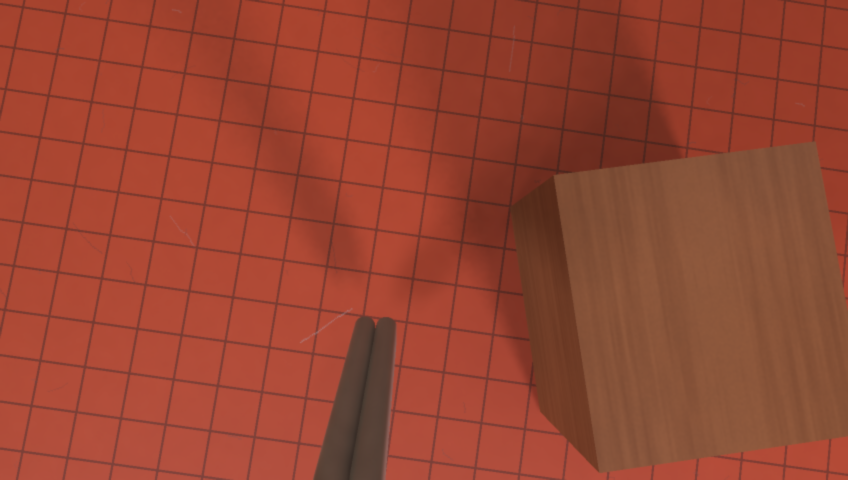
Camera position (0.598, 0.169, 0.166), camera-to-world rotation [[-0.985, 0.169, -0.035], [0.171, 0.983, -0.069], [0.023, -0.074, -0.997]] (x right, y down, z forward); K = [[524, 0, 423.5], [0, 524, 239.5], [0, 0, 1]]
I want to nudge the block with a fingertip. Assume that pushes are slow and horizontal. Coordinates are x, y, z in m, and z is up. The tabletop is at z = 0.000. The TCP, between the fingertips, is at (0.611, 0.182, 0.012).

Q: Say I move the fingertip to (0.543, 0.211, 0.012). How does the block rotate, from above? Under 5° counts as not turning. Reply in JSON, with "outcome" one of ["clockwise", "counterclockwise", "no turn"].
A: {"outcome": "counterclockwise"}

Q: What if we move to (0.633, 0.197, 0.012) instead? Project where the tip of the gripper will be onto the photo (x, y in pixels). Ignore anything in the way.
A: (306, 396)
